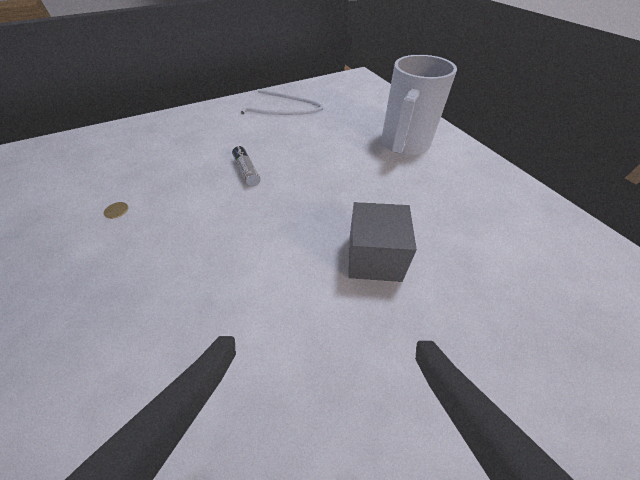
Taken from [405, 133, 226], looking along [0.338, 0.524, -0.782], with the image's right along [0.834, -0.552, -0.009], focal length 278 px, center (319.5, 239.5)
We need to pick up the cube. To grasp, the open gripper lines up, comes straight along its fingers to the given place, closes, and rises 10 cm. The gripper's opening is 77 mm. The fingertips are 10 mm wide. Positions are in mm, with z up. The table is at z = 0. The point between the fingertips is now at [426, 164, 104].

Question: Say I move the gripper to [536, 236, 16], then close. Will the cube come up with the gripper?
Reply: Yes

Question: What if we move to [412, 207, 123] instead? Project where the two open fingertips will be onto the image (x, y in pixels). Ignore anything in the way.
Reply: [156, 267] and [329, 270]

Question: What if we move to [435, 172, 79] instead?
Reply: [256, 339] and [403, 342]

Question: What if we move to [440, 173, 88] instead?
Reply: [262, 326] and [414, 329]

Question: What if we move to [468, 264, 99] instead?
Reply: [236, 190] and [349, 191]

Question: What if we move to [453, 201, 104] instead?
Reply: [254, 259] and [400, 261]

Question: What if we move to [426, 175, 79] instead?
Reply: [239, 344] and [387, 348]

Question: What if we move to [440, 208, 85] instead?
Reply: [235, 278] and [368, 281]

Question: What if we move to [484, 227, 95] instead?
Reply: [283, 216] and [403, 218]
